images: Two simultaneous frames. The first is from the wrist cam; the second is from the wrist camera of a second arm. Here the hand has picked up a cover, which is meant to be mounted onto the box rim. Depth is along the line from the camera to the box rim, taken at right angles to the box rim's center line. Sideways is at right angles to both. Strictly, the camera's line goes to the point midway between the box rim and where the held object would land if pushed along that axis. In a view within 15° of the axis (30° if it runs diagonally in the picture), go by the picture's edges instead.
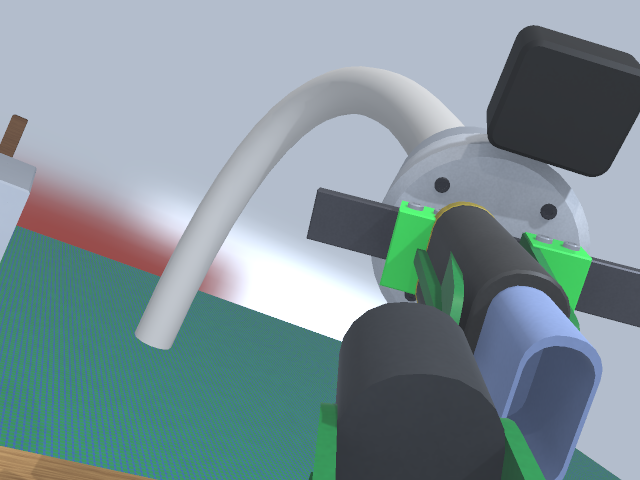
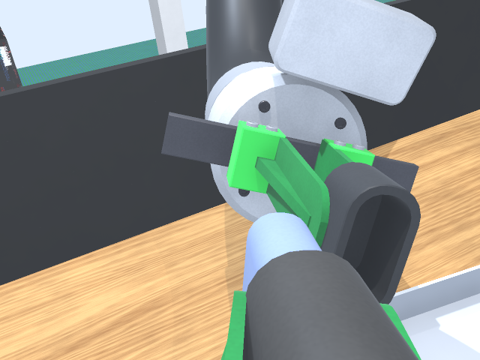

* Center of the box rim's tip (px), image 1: [543, 419]
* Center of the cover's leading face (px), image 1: [398, 414]
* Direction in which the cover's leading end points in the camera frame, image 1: [0.05, -0.26, 0.96]
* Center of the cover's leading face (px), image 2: [371, 254]
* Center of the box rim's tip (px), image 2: [274, 278]
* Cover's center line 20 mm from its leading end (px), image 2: [346, 224]
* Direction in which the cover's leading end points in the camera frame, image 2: [0.09, 0.27, -0.96]
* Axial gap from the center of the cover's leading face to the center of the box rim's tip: 11.1 mm
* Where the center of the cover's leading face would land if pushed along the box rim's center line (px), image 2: [389, 276]
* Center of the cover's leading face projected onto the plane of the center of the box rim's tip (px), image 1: [393, 379]

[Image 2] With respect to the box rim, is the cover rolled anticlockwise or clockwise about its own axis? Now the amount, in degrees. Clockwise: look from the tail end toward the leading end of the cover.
Anticlockwise, 9°

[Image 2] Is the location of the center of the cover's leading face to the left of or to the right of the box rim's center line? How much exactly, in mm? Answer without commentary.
Right, 21.7 mm

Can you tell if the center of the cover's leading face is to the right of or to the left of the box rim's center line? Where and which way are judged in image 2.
Right

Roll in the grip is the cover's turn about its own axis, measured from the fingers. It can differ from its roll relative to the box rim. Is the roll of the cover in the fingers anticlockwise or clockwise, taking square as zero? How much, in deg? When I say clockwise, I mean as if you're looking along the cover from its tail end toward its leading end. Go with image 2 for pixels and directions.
Anticlockwise, 1°

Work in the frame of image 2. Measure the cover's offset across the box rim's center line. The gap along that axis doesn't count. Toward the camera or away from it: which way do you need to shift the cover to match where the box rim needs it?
Toward

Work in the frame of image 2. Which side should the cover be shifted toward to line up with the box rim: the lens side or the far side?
the lens side

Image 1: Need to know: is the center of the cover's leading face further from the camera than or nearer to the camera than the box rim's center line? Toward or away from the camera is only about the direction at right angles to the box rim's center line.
Nearer

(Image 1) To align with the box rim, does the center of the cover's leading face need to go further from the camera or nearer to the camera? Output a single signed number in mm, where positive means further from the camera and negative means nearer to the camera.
15.1
